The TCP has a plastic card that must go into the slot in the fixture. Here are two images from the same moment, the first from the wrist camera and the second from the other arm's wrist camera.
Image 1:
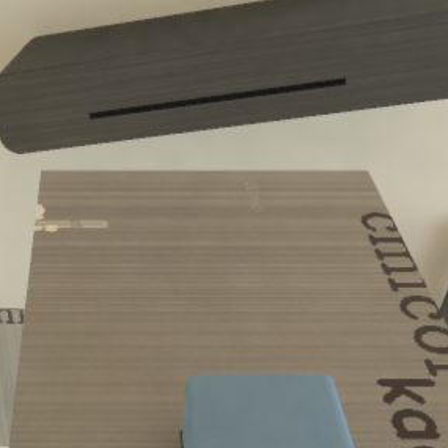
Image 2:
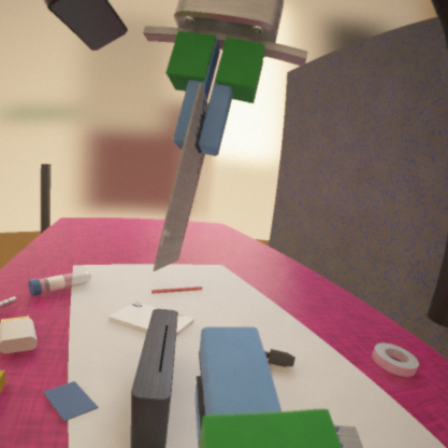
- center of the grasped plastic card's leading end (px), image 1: x=204, y=172
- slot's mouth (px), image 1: x=213, y=99
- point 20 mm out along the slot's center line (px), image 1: x=211, y=128
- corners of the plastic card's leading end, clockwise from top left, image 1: x=49, y=170, x=359, y=170, x=358, y=175, x=49, y=175
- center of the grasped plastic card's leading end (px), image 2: x=167, y=265
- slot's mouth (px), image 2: x=163, y=345
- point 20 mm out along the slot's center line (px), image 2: x=166, y=313
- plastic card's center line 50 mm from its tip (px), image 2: x=191, y=169
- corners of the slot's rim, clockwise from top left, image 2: x=165, y=325, x=168, y=325, x=161, y=371, x=158, y=371
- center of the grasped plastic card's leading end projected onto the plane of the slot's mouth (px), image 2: x=161, y=345
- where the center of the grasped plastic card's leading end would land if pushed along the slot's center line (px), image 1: x=211, y=93
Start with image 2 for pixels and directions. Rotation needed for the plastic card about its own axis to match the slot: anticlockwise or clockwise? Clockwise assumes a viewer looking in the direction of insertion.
anticlockwise
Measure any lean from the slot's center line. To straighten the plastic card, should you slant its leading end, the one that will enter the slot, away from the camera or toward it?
away
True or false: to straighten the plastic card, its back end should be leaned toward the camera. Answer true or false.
true
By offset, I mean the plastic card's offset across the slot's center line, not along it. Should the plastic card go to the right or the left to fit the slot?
It should go to the right.
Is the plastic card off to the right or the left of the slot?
It's off to the left.
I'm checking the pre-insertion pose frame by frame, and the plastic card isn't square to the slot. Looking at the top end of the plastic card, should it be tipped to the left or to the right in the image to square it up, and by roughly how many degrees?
To the left, about 9°
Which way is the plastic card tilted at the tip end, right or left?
Left
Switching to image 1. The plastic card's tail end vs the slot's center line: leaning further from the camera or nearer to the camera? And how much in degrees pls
further, 7°
